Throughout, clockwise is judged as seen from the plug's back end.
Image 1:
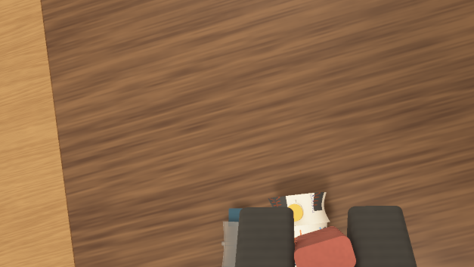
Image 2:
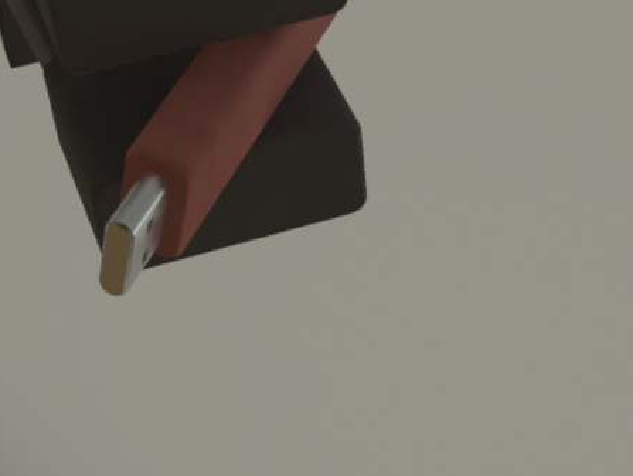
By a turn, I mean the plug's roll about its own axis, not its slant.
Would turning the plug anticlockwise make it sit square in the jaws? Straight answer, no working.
no
